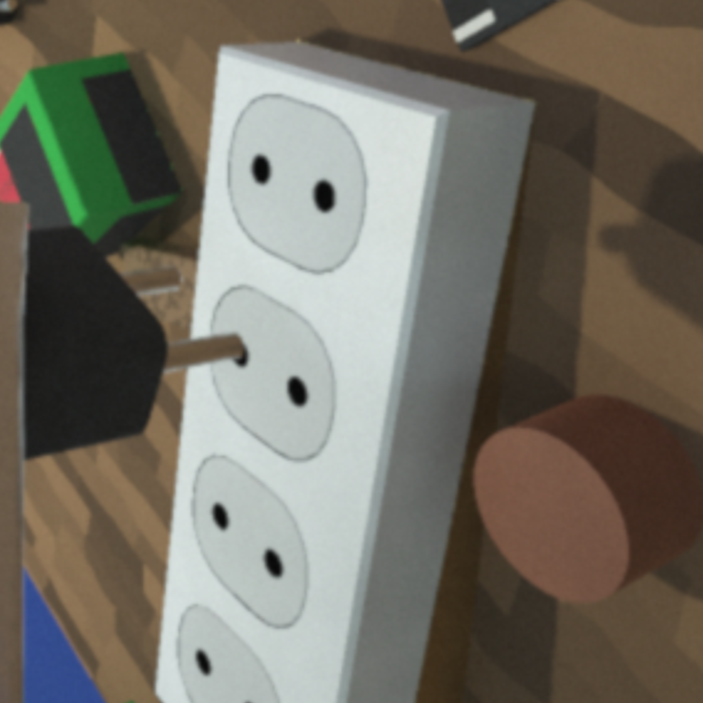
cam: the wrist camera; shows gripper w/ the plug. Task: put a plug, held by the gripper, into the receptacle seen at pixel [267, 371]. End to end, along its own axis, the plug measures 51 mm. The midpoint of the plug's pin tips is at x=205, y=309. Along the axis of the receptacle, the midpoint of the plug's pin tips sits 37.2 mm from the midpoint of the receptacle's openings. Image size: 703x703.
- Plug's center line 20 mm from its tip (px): x=101, y=326
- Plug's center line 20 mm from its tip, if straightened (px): x=102, y=328
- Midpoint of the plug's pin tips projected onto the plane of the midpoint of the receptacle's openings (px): x=371, y=278

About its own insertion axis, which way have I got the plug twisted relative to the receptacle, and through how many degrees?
Clockwise, through 14 degrees.

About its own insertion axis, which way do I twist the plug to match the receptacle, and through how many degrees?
Counterclockwise, through 14 degrees.

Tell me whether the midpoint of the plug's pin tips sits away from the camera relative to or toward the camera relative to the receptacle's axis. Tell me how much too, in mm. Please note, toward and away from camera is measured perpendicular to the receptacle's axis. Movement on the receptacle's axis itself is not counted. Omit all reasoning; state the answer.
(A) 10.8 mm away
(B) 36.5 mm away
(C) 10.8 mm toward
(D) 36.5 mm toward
D

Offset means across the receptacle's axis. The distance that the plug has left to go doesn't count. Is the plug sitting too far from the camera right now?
No

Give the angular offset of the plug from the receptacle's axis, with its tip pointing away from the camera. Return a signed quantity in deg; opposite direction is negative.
0
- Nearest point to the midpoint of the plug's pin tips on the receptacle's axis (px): x=116, y=406
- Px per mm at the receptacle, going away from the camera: 2.9
